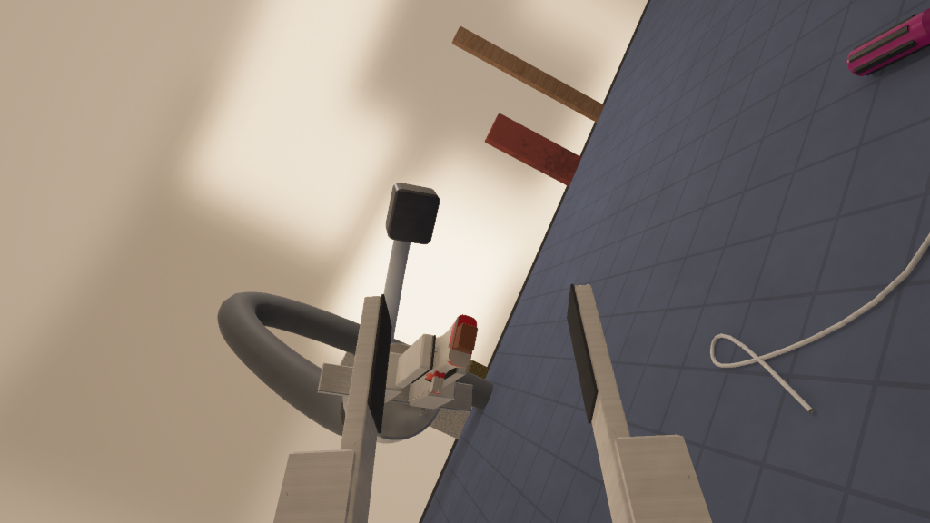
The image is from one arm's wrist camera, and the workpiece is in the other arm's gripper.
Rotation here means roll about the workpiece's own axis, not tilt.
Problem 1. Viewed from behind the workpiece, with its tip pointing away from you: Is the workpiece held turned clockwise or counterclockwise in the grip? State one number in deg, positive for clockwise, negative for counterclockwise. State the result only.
-7
